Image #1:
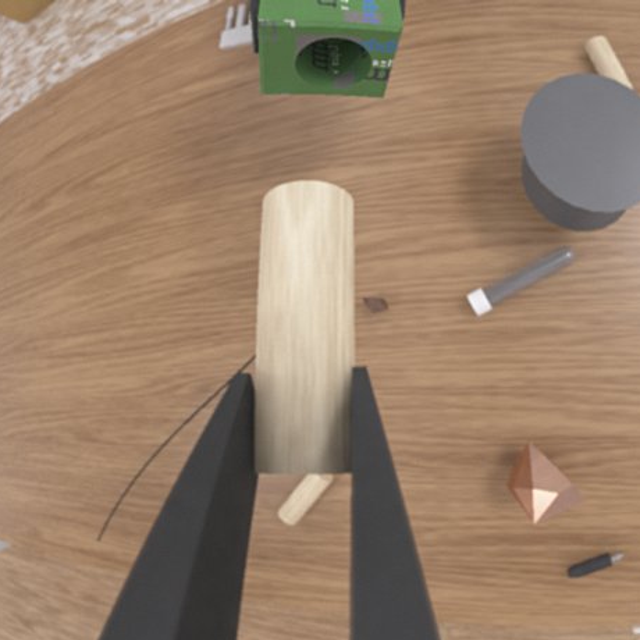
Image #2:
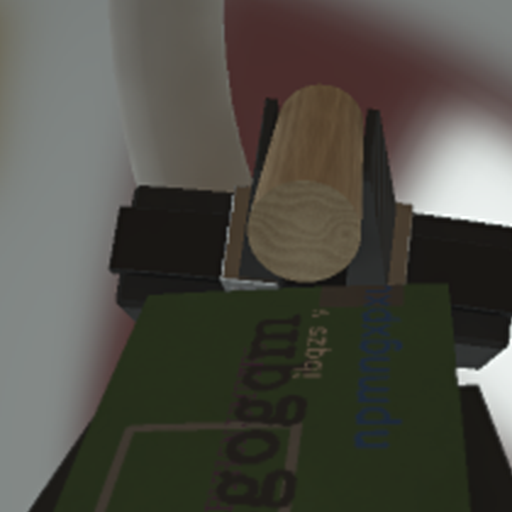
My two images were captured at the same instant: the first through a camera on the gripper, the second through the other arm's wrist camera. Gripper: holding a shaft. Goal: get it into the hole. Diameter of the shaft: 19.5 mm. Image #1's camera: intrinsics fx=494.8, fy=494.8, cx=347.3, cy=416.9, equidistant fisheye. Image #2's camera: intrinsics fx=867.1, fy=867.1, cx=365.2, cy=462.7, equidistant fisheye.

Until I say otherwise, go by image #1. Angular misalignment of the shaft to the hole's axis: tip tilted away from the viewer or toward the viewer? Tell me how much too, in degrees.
1 degree toward

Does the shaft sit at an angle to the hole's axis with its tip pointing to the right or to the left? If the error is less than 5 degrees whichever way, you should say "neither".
neither

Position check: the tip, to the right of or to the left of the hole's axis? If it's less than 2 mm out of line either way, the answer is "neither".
Left

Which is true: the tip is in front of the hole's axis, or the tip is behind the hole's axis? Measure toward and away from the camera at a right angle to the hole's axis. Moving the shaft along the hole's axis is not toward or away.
In front
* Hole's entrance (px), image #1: (333, 64)
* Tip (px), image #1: (308, 204)
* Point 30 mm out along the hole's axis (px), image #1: (335, 149)
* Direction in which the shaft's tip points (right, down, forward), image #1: [0.00, -1.00, 0.08]
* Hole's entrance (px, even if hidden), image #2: (320, 380)
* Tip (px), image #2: (304, 232)
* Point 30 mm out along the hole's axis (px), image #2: (334, 268)
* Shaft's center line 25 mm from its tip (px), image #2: (312, 177)
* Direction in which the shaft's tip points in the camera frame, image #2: [0.00, 0.66, -0.75]
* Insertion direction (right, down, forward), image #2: [-0.03, 0.65, -0.76]
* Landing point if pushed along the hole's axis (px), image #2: (272, 390)
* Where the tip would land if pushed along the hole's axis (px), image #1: (309, 60)

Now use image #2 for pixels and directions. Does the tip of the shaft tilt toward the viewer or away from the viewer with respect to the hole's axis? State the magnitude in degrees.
1 degree away
